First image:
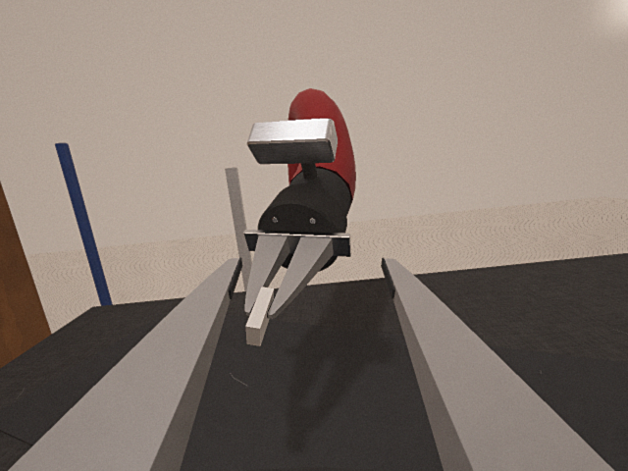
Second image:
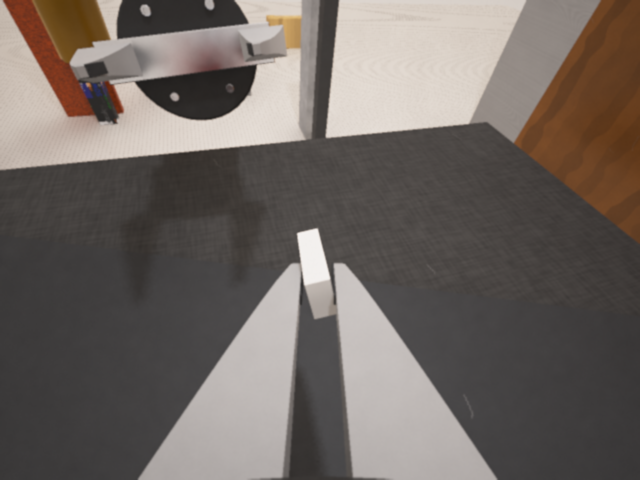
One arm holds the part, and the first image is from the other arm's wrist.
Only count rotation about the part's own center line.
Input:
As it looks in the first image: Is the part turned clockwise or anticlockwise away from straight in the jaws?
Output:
clockwise

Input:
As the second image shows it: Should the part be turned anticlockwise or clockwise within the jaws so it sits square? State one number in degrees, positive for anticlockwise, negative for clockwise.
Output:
-11

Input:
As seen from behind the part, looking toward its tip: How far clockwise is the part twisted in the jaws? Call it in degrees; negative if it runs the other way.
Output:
-11

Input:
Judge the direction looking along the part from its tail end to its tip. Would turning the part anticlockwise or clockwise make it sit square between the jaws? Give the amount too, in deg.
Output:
11 deg clockwise
